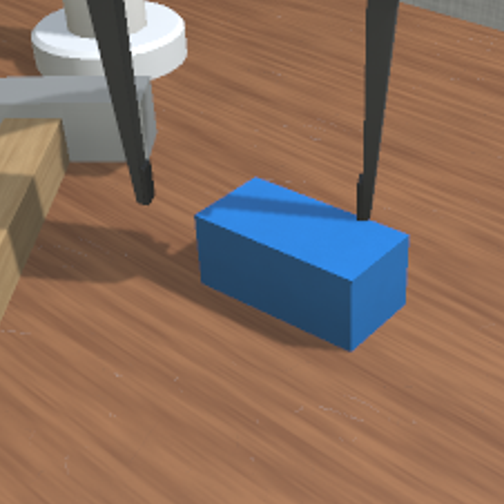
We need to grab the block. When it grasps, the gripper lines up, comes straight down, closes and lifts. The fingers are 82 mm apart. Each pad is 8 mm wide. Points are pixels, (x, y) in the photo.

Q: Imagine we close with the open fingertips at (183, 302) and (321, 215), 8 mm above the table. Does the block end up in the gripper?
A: Yes
